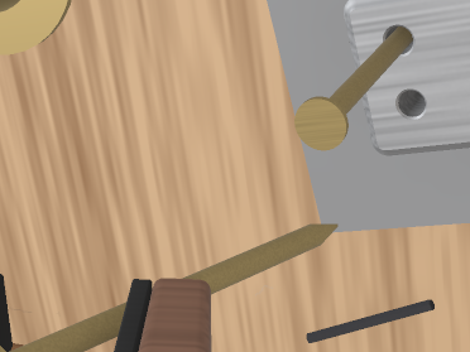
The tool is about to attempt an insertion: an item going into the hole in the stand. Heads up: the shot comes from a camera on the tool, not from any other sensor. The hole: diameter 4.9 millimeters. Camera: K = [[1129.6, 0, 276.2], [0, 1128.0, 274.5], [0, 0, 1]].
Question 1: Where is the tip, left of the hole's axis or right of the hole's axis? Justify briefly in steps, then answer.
Tip at (336, 225), hole at (411, 104)
Gap along the axis ≈ 37.9 mm
Pushed straight in, it lands at (405, 134)
Its miss has a component of 4.4 px left
Scale that way ≈ 5.6 px/mm
Offset = 4.4 / 5.6 = 0.8 mm
So: Left

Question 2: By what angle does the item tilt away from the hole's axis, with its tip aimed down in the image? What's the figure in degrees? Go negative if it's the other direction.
4

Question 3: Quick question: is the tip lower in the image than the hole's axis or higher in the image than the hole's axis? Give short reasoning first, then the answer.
Tip at (336, 225), hole at (411, 104)
Gap along the axis ≈ 37.9 mm
Pushed straight in, it lands at (405, 134)
Its miss has a component of 30.5 px down in the image
Scale that way ≈ 5.37 px/mm
Offset = 30.5 / 5.37 = 5.7 mm
So: Lower

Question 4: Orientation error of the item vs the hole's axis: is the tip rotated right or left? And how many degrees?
Right, 20°

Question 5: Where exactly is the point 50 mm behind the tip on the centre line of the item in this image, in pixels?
(72, 340)

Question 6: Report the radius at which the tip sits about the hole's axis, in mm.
5.7 mm
